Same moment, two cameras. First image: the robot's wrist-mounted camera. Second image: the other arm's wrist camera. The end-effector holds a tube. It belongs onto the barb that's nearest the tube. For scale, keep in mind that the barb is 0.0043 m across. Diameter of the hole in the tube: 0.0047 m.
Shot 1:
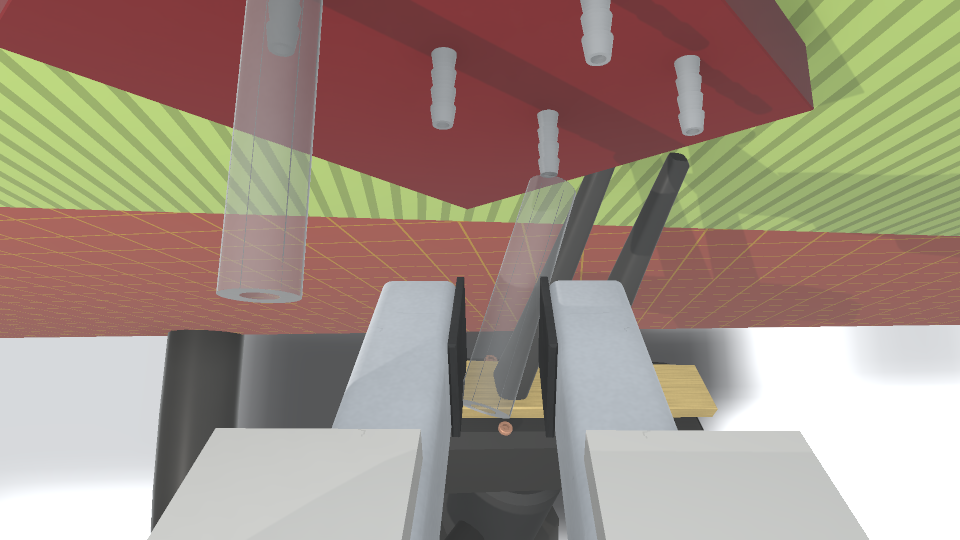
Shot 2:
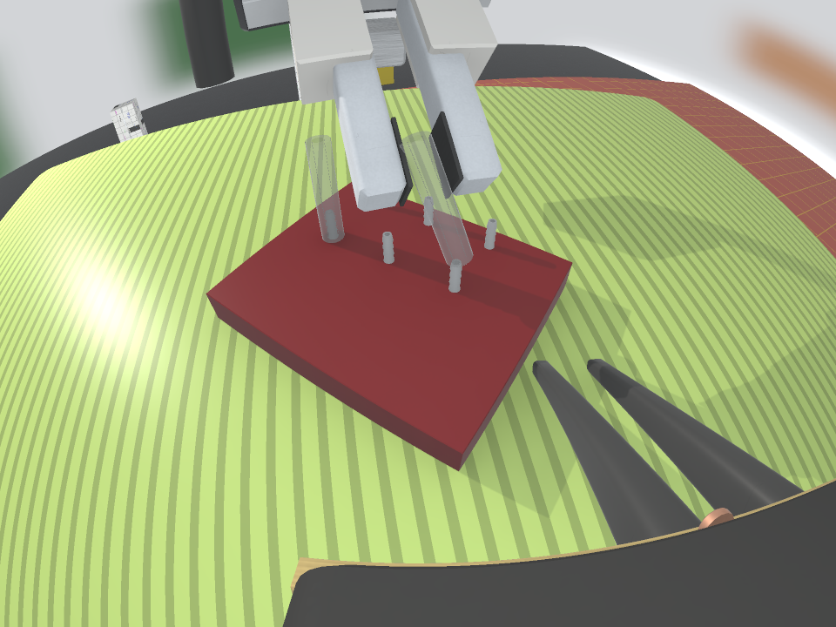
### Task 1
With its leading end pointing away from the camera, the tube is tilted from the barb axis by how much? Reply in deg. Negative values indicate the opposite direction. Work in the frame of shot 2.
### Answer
-1
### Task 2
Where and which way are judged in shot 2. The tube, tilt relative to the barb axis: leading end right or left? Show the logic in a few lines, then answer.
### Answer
Leading end at (459, 258)
30 mm back along its center line: (432, 184)
If it were straight, that would be at (465, 183)
The difference has a component of 33.1 px left
At about 3.32 px/mm, that's 33.1 / 3.32 = 10.0 mm
Its back end leans asin(10.0 / 30) = 19° that way, so its leading end points right
So: Right
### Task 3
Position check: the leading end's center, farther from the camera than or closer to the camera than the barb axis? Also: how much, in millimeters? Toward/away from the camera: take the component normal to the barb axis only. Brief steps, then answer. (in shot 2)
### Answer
Shot 2: leading end at (459, 258), barb at (456, 262)
Shot 1: leading end at (552, 187), barb at (549, 174)
Let g be the gap along the axis, d the offset away from shot 2's camera, and s the offset to the right in shot 2
s ≈ 1.0 mm
In shot 2 it looks 1.4 mm out along the axis: 0.75 g + 0.66 d = 1.4
In shot 1 it looks 2.5 mm out along the axis: 0.93 g - 0.32 d + 0.17 s = 2.5
Solving: g = 2.3 mm, d = -0.5 mm
So: 0.5 mm closer
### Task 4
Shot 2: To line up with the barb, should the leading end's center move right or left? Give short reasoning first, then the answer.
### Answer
Leading end at (459, 258), barb at (456, 262)
Gap along the axis ≈ 2.3 mm
Pushed straight on, it lands at (459, 263)
Its miss has a component of 2.9 px right
Scale that way ≈ 2.86 px/mm
Offset = 2.9 / 2.86 = 1.0 mm
So: Left
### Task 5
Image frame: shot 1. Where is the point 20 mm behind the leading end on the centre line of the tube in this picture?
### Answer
(524, 276)
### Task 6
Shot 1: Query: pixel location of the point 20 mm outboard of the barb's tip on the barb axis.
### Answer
(551, 272)
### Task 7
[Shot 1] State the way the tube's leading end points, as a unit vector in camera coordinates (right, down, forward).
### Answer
[0.30, -0.88, 0.36]
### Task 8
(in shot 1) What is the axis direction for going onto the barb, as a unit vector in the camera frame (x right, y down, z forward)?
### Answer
[0.00, -0.97, 0.23]
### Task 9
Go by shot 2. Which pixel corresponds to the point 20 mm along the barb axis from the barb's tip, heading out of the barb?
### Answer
(460, 215)
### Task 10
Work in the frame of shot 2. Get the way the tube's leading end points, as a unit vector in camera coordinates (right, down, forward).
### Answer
[0.33, 0.67, 0.66]
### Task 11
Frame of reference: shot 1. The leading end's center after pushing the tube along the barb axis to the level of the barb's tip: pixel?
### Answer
(552, 176)
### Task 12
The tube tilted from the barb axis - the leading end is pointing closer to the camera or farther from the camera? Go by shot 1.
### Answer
Farther
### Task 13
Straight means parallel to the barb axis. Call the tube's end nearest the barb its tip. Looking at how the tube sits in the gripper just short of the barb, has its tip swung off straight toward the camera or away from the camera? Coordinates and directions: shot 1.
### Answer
Its tip has swung 11° away from the camera.
